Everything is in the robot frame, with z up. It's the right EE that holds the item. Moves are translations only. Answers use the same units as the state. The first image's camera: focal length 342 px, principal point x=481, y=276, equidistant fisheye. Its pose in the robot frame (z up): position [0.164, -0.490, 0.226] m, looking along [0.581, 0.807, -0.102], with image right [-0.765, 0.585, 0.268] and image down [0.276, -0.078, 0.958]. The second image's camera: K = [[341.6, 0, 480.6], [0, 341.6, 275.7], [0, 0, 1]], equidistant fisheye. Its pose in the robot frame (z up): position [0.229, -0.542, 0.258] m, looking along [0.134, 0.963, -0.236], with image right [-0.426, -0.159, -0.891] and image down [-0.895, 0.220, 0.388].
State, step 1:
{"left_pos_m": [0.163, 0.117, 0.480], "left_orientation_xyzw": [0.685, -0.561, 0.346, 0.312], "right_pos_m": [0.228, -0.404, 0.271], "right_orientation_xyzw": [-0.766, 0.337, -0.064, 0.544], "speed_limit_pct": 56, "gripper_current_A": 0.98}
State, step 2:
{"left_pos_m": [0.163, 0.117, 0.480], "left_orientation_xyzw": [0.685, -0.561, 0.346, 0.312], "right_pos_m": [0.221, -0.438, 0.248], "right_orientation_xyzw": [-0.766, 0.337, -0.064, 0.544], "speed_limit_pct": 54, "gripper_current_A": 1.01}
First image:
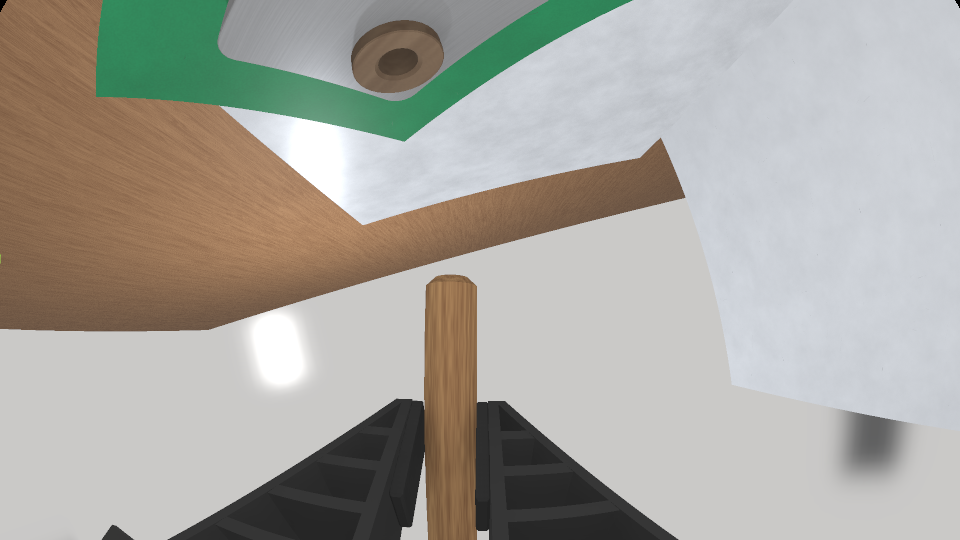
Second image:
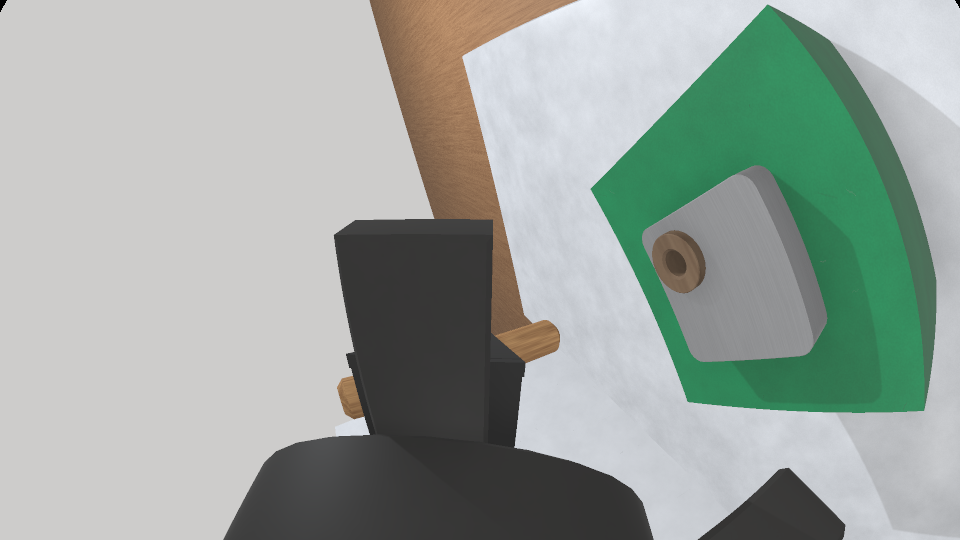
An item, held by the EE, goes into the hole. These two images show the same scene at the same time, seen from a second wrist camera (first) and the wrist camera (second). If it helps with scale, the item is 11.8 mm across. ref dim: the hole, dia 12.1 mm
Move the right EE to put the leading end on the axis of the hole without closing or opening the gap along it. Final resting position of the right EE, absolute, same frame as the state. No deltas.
[0.221, -0.438, 0.248]
